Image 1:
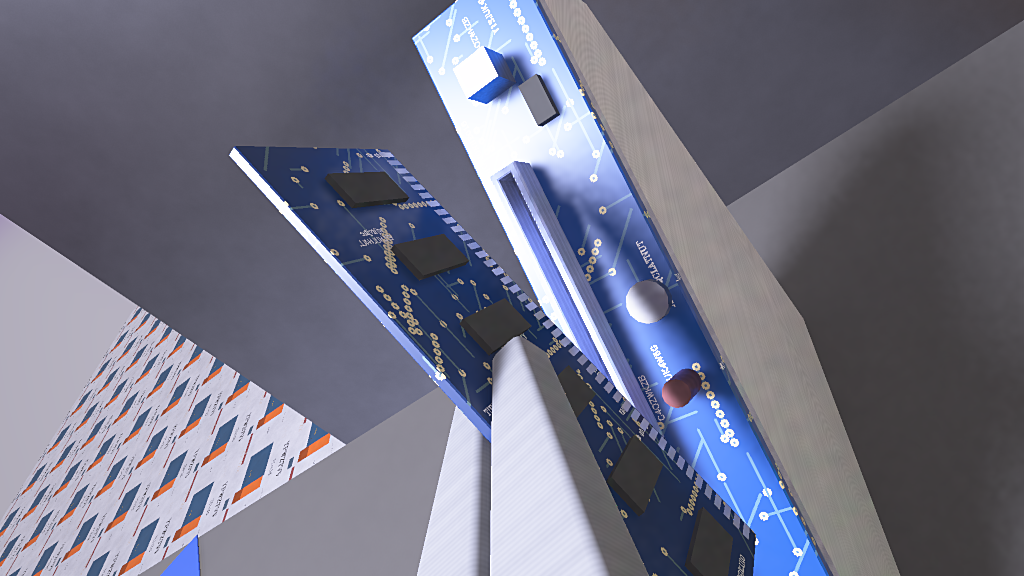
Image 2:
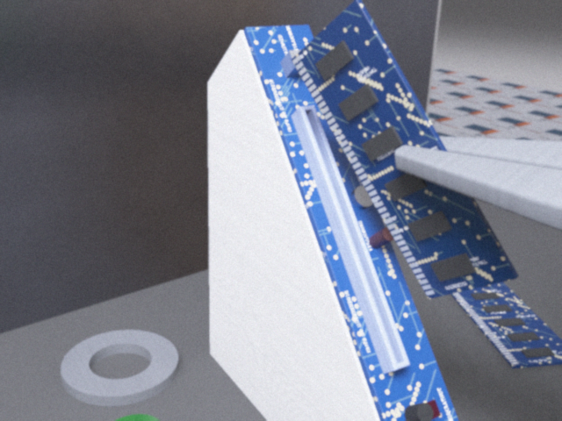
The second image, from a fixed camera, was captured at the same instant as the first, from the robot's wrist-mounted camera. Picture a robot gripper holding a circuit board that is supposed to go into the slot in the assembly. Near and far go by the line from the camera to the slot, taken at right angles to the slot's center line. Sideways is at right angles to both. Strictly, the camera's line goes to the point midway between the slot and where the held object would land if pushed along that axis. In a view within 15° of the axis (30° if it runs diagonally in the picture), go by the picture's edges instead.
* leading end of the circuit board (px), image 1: x=559, y=334
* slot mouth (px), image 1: x=609, y=392
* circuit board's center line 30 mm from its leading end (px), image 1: x=486, y=390
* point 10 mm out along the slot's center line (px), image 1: x=590, y=406
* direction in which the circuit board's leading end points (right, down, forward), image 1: [0.37, -0.18, 0.91]
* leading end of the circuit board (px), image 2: x=361, y=178
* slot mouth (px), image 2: x=352, y=229
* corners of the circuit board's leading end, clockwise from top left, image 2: x=293, y=65, x=297, y=63, x=428, y=291, x=425, y=293
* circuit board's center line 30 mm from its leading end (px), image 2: x=423, y=146
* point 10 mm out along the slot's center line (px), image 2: x=368, y=219
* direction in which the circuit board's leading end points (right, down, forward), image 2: [-0.47, 0.26, 0.84]
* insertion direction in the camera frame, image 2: [-0.41, 0.36, 0.84]
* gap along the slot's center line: 11.8 mm
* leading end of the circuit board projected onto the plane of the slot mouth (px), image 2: x=343, y=192
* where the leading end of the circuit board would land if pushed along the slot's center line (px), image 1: x=584, y=323
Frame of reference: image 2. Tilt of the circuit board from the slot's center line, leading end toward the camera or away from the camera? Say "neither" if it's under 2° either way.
neither
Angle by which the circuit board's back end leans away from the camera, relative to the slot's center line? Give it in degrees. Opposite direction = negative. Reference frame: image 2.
0
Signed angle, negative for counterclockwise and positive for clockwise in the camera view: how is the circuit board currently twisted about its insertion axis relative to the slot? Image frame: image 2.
-17°
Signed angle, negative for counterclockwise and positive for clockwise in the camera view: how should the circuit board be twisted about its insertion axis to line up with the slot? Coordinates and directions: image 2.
17°
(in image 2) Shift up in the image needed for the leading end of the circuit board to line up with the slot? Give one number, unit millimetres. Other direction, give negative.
-11.7
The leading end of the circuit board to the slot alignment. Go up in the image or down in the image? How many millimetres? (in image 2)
down, 11.7 mm
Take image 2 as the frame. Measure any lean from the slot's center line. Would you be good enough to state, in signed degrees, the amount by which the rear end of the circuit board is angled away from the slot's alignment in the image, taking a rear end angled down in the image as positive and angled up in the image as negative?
+7°
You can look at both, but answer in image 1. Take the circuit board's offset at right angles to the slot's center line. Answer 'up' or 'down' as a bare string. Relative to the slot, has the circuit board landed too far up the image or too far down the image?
up
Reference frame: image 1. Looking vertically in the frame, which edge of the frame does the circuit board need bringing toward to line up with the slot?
The bottom edge
